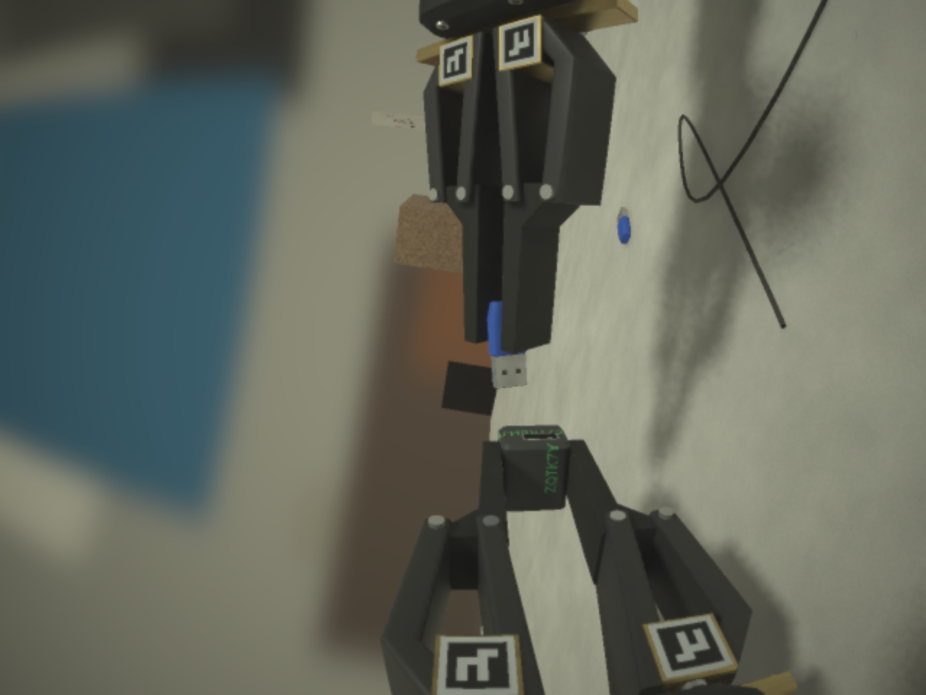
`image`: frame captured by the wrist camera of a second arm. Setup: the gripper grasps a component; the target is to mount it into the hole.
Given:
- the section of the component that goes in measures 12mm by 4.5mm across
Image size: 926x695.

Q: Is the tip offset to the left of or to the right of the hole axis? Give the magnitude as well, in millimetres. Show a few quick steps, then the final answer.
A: Tip at [510, 386], hole at [540, 436]
Gap along the axis ≈ 18.5 mm
Pushed straight in, it lands at [509, 431]
Its miss has a component of 31.4 px to the left
Scale that way ≈ 2.63 px/mm
Offset = 31.4 / 2.63 = 11.9 mm
Answer: Left, 11.9 mm

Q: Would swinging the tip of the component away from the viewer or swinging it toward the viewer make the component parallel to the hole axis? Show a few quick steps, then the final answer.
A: Tip at [510, 386]
10 mm back along its center line: [508, 359]
If it were straight, that would be at [510, 360]
The difference has a component of 0.9 px away from the viewer
At about 0.72 px/mm, that's 0.9 / 0.72 = 1.2 mm
Its tail end leans asin(1.2 / 10) = 7° that way, so its tip points toward the viewer
Answer: Away

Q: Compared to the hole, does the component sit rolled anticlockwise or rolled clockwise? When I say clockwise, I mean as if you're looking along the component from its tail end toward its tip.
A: Anticlockwise

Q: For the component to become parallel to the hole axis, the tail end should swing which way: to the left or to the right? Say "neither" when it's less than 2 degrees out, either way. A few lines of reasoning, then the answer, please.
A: Tip at [510, 386]
10 mm back along its center line: [508, 359]
If it were straight, that would be at [510, 360]
The difference has a component of 2.2 px to the left
At about 2.72 px/mm, that's 2.2 / 2.72 = 0.8 mm
Its tail end leans asin(0.8 / 10) = 5° that way, so its tip points to the right
Answer: Right

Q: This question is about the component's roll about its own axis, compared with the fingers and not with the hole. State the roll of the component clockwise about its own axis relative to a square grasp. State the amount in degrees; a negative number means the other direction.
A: 31
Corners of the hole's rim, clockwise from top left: [523, 434], [555, 433], [557, 438], [524, 439]
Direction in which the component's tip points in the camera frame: [0.07, 0.99, 0.09]
